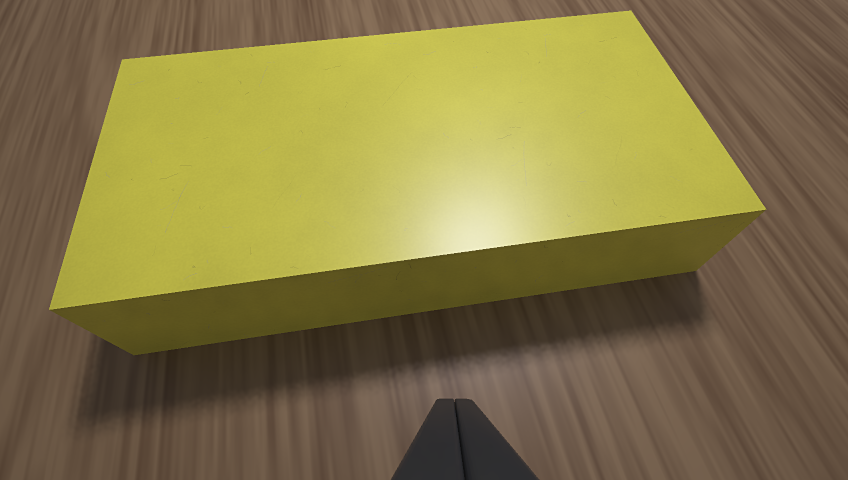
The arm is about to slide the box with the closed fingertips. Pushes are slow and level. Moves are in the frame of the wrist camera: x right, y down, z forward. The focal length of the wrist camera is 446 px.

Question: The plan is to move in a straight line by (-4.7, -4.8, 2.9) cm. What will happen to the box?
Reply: It slides, and turns clockwise by about 15° (seen from above).
